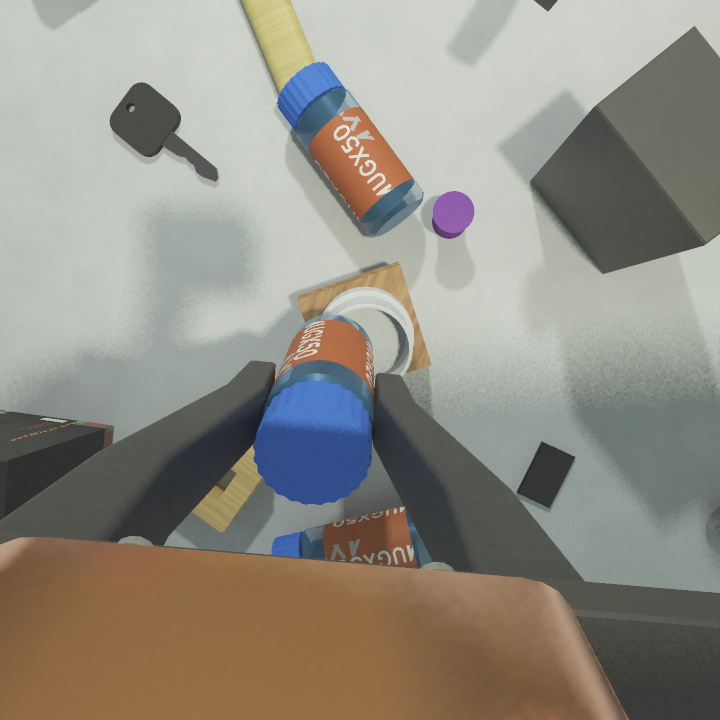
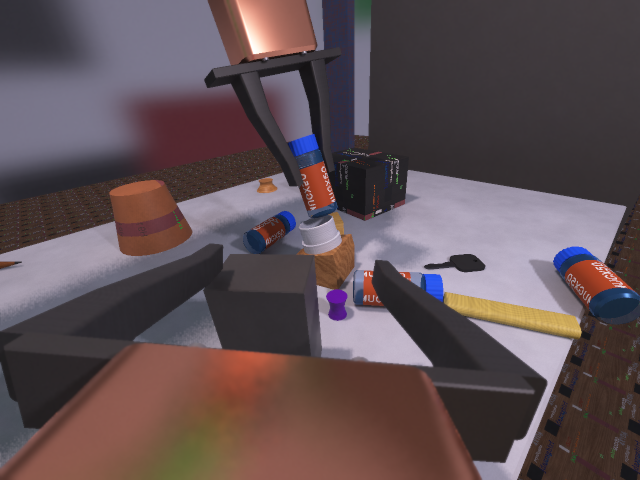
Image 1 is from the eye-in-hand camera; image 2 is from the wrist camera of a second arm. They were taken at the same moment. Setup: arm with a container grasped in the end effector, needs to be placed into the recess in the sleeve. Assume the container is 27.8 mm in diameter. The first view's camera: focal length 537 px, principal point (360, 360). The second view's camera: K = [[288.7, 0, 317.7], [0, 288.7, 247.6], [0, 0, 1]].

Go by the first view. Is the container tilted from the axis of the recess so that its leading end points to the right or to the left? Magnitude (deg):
Right, 1.2°
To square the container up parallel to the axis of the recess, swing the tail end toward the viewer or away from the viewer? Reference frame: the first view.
Toward
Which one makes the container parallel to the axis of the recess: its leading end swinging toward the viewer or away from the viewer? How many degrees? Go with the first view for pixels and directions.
Away, 3.8°
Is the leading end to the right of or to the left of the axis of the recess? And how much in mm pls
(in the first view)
Left, 12 mm
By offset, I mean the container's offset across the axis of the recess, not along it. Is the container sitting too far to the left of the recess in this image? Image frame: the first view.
Yes
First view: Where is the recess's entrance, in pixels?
(366, 350)
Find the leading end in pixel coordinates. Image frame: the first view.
(332, 352)
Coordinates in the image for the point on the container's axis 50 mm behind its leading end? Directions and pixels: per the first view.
(319, 420)
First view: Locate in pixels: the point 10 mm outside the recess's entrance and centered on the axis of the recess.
(367, 358)
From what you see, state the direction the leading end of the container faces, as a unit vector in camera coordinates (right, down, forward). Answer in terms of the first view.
[0.02, -0.36, 0.93]
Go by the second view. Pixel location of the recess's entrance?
(315, 221)
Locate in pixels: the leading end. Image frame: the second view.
(323, 213)
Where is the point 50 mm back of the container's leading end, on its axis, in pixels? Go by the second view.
(305, 159)
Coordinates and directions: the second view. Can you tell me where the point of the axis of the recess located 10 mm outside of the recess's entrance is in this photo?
(312, 211)
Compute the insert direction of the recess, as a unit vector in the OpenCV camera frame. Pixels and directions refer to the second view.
[0.29, 0.88, 0.37]
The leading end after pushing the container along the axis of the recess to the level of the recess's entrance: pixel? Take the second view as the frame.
(324, 216)
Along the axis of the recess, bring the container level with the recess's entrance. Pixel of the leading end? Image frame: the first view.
(332, 349)
